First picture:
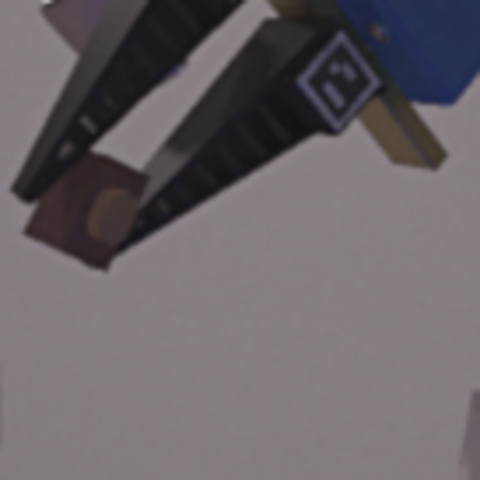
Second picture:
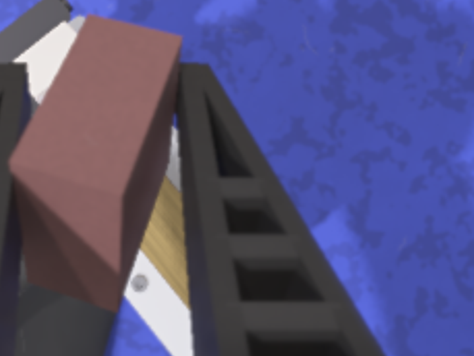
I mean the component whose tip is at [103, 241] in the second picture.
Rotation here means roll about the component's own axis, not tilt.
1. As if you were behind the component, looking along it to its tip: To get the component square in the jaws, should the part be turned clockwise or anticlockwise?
Anticlockwise

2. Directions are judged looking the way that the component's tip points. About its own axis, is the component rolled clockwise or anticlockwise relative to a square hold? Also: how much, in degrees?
19.3° clockwise

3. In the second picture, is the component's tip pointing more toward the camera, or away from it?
Away

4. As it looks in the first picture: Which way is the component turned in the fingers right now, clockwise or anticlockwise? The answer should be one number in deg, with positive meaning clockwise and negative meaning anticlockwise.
-19.3
